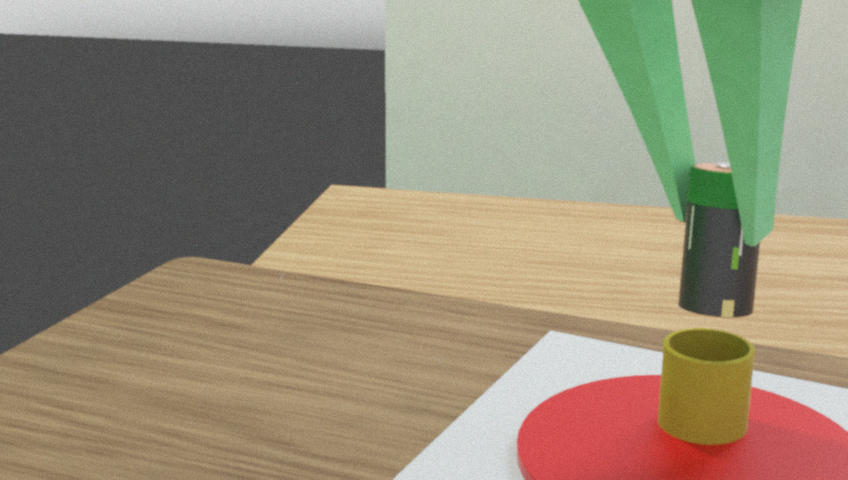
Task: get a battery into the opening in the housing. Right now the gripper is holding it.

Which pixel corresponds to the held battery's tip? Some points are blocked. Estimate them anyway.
[715, 308]
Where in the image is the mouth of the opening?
[709, 345]
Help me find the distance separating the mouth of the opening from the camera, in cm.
44.8 cm
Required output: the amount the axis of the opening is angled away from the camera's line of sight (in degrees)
67 degrees
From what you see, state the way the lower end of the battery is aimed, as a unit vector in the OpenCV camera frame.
[-0.05, 0.98, 0.19]
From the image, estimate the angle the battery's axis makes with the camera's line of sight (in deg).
77 degrees
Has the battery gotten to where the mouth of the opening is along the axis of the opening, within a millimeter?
No
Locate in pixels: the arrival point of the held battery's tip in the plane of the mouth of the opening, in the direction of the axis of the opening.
[712, 339]
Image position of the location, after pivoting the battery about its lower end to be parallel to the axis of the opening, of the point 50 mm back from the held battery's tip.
[727, 172]
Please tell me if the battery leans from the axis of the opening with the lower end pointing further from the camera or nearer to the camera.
Nearer
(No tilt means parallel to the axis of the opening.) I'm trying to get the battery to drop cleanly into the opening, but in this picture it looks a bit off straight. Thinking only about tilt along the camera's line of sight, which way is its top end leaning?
Away from the camera
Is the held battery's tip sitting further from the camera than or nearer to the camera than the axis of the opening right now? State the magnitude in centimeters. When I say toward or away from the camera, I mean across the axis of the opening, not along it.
Further, 0.57 cm
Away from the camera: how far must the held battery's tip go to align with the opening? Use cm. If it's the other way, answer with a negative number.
-0.57
